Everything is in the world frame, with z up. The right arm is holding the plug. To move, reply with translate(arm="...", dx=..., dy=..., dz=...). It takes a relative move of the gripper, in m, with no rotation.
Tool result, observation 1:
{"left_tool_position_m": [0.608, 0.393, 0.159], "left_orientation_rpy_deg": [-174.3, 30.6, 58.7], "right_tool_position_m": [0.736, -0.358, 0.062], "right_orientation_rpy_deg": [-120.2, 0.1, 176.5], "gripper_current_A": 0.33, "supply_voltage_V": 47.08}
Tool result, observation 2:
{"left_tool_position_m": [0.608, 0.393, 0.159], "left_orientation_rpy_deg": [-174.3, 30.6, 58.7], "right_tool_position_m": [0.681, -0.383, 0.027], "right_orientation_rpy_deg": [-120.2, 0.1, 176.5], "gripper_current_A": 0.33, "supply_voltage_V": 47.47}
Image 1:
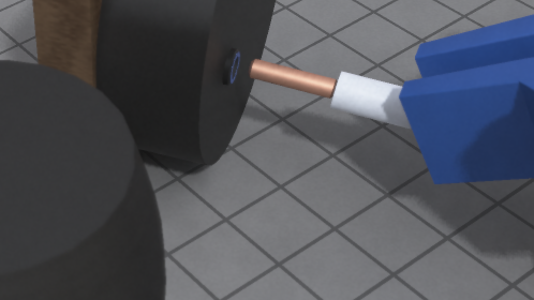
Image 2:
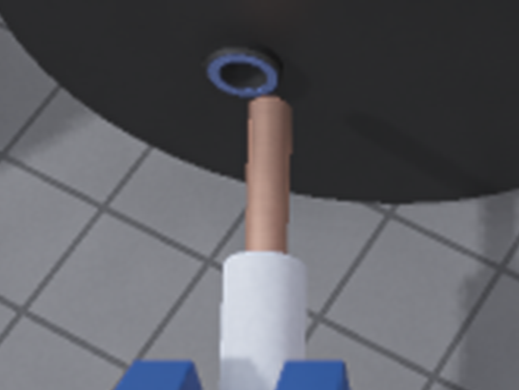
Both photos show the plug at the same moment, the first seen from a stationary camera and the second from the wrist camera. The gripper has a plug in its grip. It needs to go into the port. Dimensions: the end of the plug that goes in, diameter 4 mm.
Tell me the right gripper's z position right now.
0.027 m

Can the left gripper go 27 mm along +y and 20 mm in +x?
translate(arm="left", dx=0.020, dy=0.027, dz=0.000)
